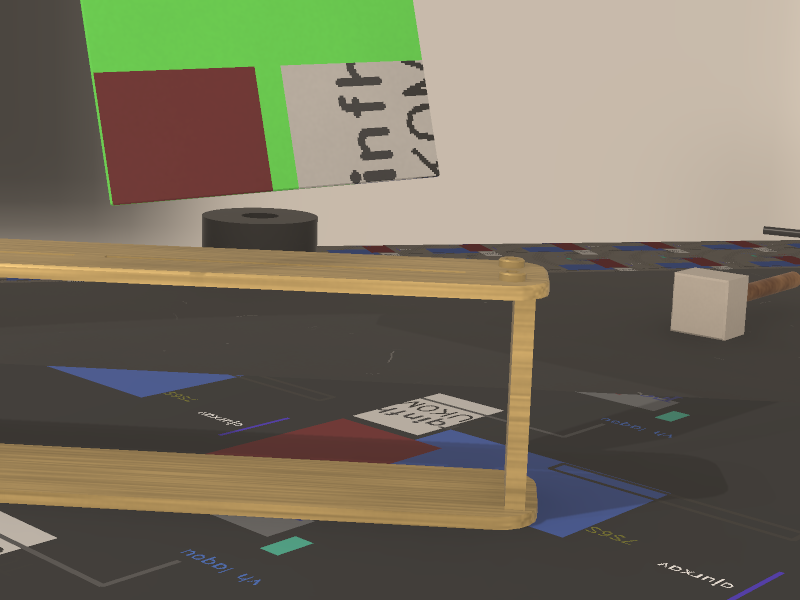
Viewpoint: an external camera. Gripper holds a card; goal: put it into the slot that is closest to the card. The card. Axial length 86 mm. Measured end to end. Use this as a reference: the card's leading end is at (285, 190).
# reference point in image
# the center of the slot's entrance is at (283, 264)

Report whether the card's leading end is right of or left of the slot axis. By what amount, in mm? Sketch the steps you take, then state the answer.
Lower end at (285, 190), slot at (283, 264)
Gap along the axis ≈ 11.3 mm
Pushed straight in, it lands at (284, 265)
Its miss has a component of 0.7 px right
Scale that way ≈ 6.71 px/mm
Offset = 0.7 / 6.71 = 0.1 mm
Final answer: 0.1 mm right
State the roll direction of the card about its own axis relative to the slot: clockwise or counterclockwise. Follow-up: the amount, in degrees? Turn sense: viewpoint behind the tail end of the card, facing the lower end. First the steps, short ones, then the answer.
Across its lower end, its midline runs from (121, 204) to (431, 177)
Matched to the slot, that would run from (117, 217) to (457, 162)
So it's rolled about 36° counterclockwise
Final answer: 36 deg counterclockwise
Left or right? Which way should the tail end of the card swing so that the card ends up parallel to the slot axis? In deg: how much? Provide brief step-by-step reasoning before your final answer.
Lower end at (285, 190)
20 mm back along its center line: (265, 56)
If it were straight, that would be at (288, 52)
The difference has a component of 22.7 px left
At about 6.86 px/mm, that's 22.7 / 6.86 = 3.3 mm
Its tail end leans asin(3.3 / 20) = 9° that way, so its lower end points right
Final answer: 9 deg right
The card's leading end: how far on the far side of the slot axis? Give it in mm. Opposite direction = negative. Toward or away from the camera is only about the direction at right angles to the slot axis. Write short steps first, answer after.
Lower end at (285, 190), slot at (283, 264)
Gap along the axis ≈ 11.3 mm
Pushed straight in, it lands at (284, 265)
Its miss has a component of 1.4 px closer to the camera
Scale that way ≈ 1.17 px/mm
Offset = 1.4 / 1.17 = 1.2 mm
Final answer: -1.2
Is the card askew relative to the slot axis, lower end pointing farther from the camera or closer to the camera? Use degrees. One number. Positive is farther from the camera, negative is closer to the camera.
-13
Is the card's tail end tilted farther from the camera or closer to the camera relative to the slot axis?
Farther
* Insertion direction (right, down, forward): [-0.03, 0.98, 0.19]
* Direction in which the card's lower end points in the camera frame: [0.15, 0.99, -0.02]
